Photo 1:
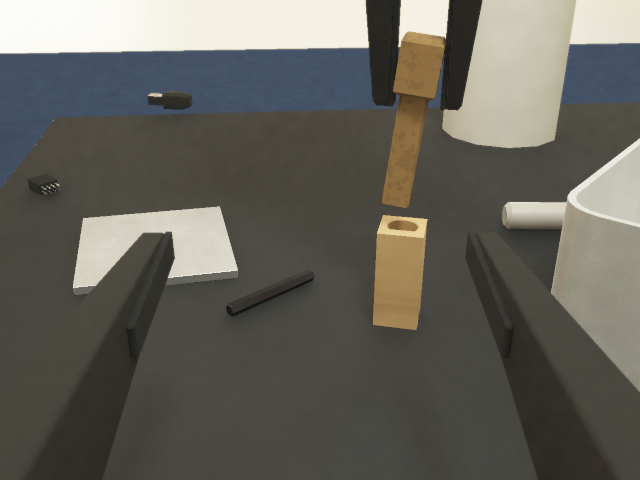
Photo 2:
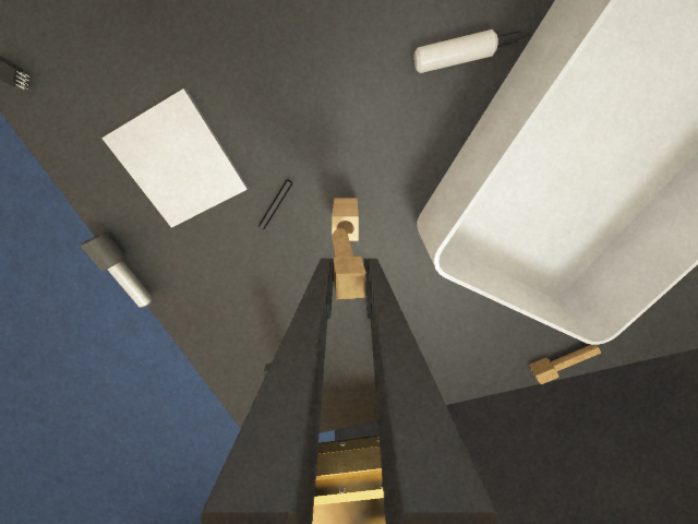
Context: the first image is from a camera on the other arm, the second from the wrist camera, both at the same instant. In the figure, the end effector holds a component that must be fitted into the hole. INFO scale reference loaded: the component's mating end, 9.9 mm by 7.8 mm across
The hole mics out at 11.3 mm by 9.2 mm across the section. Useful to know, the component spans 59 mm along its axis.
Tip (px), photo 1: (395, 202)
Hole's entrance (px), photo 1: (402, 226)
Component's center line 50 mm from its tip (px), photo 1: (420, 65)
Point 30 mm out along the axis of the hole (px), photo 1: (407, 148)
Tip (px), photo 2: (340, 236)
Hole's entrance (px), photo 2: (345, 228)
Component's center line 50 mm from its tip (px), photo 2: (348, 277)
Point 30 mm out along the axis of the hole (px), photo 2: (344, 249)
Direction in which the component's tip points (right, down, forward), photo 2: [-0.11, -0.47, 0.88]
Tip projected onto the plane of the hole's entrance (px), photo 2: (340, 230)
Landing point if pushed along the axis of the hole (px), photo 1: (394, 226)
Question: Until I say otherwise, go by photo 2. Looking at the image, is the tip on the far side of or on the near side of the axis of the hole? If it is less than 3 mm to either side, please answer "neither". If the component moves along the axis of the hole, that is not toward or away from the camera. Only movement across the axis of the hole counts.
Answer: neither
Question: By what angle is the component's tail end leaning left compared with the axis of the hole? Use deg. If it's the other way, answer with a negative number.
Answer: -6
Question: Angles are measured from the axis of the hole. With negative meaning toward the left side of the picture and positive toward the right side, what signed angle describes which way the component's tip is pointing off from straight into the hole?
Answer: -6°
